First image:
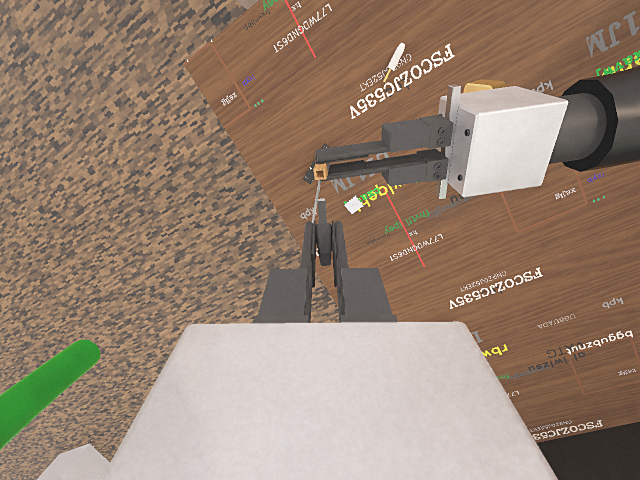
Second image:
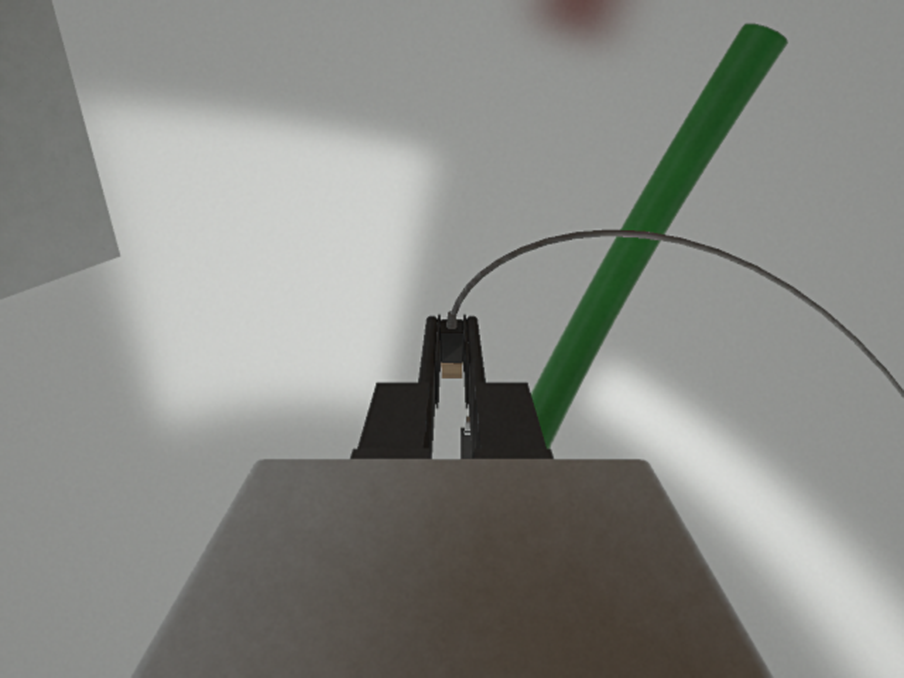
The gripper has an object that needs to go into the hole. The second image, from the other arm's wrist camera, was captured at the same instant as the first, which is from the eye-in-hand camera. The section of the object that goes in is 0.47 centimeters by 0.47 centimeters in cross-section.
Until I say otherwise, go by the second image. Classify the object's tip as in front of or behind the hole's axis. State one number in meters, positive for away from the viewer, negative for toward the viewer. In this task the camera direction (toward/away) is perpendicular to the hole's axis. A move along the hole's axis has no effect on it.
-0.0035
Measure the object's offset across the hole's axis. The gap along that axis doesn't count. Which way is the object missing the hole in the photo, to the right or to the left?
It's missing it to the right.
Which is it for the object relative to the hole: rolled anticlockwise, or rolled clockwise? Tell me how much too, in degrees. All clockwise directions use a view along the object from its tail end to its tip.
Hard to tell from this view: probably between 21 degrees clockwise and 16 degrees anticlockwise. I'd look again from closer, or from another side.
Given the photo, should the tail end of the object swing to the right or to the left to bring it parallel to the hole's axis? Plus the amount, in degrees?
Right, 3 degrees
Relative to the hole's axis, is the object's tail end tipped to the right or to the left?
Left
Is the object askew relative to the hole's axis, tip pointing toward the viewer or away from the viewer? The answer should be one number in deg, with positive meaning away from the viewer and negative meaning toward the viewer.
+9
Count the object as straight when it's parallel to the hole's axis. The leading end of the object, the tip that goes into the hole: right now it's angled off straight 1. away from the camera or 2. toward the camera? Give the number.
1
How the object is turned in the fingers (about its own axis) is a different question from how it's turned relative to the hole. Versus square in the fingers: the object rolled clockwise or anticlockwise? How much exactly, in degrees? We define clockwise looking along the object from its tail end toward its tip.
Can't tell exactly from this view: probably between 13 degrees clockwise and 24 degrees anticlockwise. A closer look or another angle would help.
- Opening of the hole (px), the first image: (319, 174)
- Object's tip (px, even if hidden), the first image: (321, 201)
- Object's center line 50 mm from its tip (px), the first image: (324, 240)
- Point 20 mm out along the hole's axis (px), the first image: (316, 186)
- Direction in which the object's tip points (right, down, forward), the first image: [-0.02, -0.54, 0.84]
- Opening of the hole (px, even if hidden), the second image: (452, 371)
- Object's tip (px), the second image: (470, 418)
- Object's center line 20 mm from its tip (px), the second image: (467, 451)
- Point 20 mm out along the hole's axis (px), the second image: (452, 403)
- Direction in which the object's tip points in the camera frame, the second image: [0.05, -0.86, -0.51]
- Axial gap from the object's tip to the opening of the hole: 0.0260 m
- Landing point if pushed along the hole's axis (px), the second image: (471, 377)
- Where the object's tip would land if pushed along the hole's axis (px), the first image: (326, 184)
